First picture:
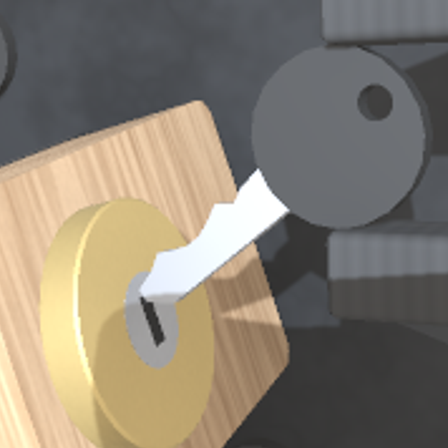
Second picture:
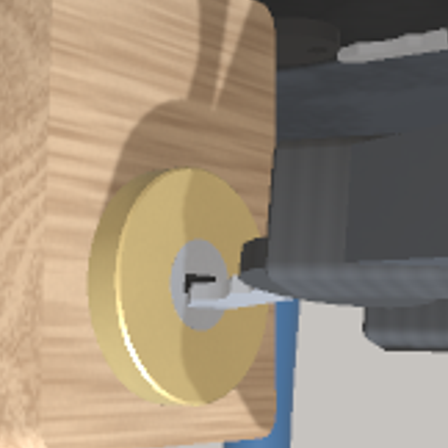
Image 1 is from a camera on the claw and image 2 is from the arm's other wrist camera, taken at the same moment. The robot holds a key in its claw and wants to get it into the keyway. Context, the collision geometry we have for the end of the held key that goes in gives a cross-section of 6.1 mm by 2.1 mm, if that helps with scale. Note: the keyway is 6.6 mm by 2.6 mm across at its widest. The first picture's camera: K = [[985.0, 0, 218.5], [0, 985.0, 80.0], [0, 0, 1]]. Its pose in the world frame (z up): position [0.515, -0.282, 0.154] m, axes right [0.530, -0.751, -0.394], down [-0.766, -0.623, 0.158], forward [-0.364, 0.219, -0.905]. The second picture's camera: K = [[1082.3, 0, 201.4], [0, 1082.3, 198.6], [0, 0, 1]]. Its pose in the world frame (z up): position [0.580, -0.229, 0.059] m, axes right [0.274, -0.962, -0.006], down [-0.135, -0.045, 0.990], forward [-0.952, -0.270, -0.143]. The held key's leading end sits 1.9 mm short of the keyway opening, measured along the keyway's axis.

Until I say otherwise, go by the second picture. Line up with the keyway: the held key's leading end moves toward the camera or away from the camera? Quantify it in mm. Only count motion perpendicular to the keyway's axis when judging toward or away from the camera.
Away, 3.9 mm

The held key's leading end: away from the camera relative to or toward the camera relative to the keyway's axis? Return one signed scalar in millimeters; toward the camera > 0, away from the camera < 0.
3.9

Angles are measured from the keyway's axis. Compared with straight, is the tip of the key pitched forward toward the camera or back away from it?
The tip is pitched back away from the camera.

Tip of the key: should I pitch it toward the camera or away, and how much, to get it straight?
Toward, 22°

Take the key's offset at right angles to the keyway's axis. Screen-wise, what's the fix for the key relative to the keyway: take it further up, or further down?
Take it further up on the screen.

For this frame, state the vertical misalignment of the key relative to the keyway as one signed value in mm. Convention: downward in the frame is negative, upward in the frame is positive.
-1.8 mm

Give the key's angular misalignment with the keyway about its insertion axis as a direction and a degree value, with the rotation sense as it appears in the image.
clockwise 9 deg

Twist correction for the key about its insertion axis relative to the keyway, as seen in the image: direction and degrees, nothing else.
counterclockwise 9°

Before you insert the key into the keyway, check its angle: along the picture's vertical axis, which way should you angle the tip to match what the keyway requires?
Up

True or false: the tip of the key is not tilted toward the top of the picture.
True

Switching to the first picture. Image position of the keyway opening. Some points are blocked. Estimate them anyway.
(152, 319)

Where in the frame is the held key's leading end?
(147, 294)

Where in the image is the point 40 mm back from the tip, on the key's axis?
(392, 91)

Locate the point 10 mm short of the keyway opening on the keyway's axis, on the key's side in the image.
(221, 304)

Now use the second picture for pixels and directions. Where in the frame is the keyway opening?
(200, 284)

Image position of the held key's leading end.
(193, 298)

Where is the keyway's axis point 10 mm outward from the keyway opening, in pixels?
(261, 281)

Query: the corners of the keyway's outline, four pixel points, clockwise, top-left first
(184, 273), (216, 276), (216, 295), (184, 293)

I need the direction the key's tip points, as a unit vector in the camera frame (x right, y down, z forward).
[-0.47, 0.16, 0.87]

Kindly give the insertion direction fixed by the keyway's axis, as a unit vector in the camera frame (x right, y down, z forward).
[-0.77, 0.09, 0.63]

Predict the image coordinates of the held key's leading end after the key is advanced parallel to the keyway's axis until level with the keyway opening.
(181, 299)

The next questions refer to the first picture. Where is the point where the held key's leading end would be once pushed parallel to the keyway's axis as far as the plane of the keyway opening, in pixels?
(135, 296)

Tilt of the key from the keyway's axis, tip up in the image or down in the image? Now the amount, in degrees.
Down, 22°

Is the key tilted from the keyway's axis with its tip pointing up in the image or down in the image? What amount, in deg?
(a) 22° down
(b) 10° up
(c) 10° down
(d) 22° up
a
